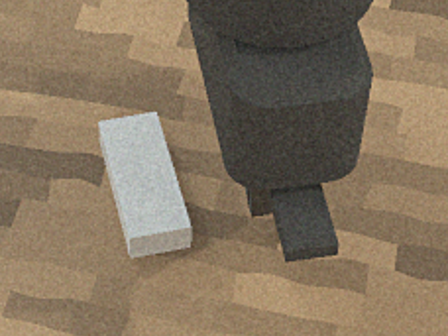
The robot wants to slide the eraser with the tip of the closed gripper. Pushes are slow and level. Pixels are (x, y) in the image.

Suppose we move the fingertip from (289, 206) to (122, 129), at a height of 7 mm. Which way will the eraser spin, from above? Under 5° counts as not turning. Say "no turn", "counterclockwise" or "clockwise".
counterclockwise

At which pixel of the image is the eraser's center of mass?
(143, 183)

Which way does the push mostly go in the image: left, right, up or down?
left
